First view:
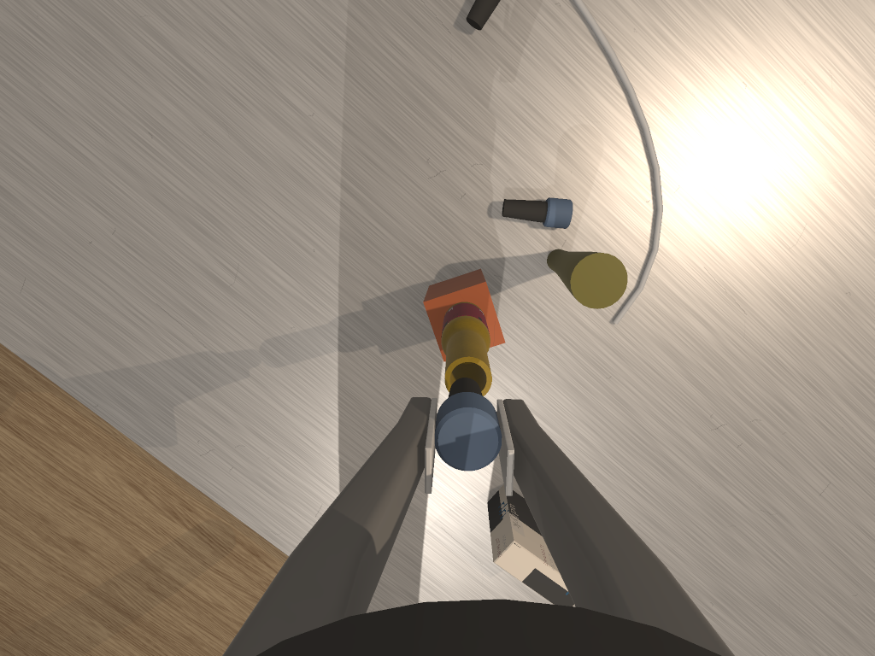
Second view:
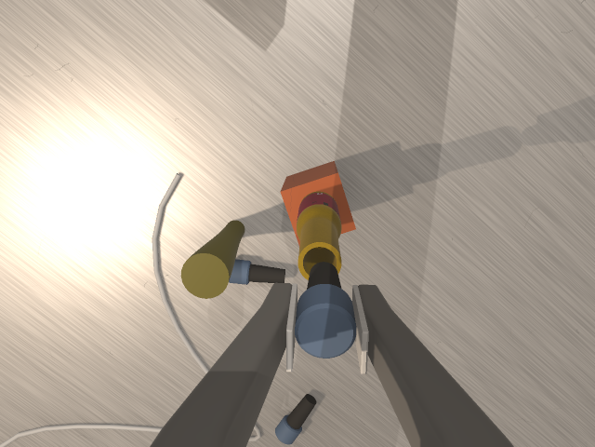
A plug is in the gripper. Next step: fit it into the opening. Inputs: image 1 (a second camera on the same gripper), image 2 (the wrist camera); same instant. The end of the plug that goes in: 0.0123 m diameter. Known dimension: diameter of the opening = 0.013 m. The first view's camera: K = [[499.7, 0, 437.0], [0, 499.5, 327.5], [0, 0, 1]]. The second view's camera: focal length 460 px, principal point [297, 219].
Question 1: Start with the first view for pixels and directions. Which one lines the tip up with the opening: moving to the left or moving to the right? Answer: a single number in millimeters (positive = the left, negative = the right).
-1
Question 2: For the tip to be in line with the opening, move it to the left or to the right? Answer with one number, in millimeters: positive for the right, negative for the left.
1
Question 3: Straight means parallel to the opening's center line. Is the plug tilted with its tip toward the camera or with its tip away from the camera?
It's tilted 2.8° with its tip away from the camera.
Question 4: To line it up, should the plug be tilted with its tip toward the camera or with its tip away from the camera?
Tilt it 2.8° with its tip toward the camera.
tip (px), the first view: [465, 392]
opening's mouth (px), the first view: [468, 379]
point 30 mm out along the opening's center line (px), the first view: [470, 413]
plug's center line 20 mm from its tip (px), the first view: [466, 413]
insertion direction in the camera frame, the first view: [0.04, -0.23, 0.97]
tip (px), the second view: [323, 275]
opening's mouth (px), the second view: [319, 263]
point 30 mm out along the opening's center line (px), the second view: [320, 294]
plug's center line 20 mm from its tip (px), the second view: [324, 300]
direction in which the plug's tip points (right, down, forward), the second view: [0.04, -0.29, 0.96]
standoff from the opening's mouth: 13 mm
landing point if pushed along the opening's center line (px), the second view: [323, 263]
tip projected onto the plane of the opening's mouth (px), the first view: [464, 379]
